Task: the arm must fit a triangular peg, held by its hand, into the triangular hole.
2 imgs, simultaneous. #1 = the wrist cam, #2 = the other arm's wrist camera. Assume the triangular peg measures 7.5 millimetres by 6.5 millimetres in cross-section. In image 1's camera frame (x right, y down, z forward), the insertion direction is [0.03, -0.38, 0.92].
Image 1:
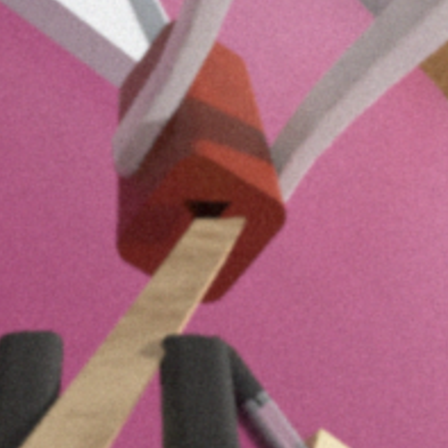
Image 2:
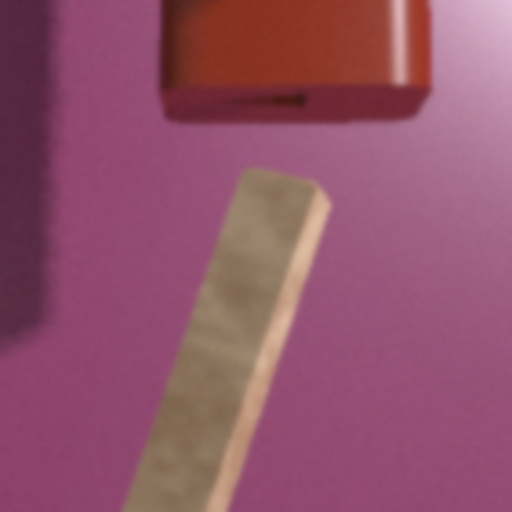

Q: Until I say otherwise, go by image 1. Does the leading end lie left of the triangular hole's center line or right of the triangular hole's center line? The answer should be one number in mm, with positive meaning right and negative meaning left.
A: 2.2

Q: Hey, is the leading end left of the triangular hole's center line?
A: No

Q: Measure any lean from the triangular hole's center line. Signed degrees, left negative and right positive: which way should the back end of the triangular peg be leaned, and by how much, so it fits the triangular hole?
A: +14°

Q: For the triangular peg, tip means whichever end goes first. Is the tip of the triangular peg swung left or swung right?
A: It's swung right.

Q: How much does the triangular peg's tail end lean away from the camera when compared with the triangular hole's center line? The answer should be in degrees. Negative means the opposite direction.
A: -14

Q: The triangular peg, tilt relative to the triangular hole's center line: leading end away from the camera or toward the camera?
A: Away
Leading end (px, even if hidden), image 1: [222, 231]
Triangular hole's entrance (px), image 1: [205, 213]
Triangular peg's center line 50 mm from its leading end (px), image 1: [132, 369]
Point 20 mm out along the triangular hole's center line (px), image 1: [214, 283]
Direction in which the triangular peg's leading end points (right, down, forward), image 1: [0.30, -0.17, 0.94]
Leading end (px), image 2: [298, 181]
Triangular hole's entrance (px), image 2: [276, 100]
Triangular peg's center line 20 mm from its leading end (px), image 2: [207, 447]
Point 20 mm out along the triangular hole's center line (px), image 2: [277, 374]
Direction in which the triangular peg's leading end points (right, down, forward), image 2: [0.32, -0.91, 0.27]
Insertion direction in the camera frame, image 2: [-0.02, -0.97, 0.24]
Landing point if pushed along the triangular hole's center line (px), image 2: [298, 97]
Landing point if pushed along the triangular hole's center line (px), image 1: [219, 211]
